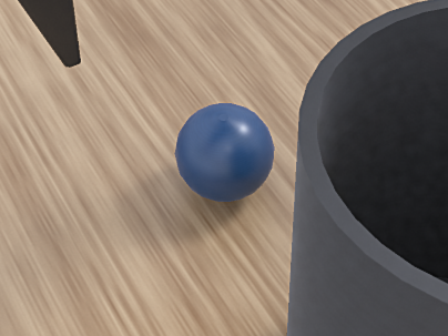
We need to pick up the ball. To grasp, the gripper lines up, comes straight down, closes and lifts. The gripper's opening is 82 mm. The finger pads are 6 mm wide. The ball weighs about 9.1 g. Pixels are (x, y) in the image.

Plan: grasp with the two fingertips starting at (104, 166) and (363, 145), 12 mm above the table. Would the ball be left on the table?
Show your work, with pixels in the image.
Way in: clear.
The fingers overlap it by 19 mm from their tips.
Width at the pads: 30 mm
Once gripped, the pads press on it head-on.
Weight: about 9.1 g
Center of mass: (224, 152), 1 mm horizontally from the middle of where it's gripped
The pads can hold that.
Answer: No
